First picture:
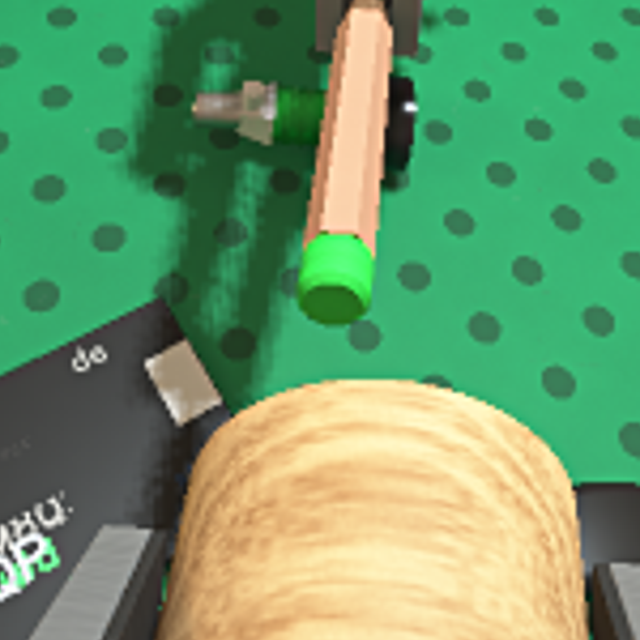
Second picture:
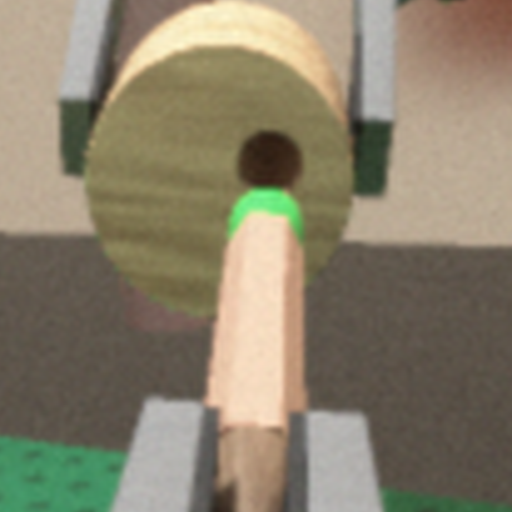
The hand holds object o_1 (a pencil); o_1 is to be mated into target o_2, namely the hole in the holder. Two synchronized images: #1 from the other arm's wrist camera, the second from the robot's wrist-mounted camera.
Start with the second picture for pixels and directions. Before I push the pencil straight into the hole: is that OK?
Yes. It's lined up and straight, so slide it straight in.
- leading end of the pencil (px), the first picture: [332, 304]
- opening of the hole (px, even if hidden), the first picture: [310, 489]
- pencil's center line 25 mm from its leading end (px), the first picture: [347, 177]
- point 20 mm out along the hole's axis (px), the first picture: [327, 345]
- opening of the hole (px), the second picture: [270, 164]
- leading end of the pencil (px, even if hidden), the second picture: [266, 223]
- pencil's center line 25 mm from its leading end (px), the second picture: [262, 296]
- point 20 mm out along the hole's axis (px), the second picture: [267, 207]
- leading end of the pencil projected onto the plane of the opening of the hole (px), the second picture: [270, 164]
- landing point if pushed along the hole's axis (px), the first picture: [310, 489]
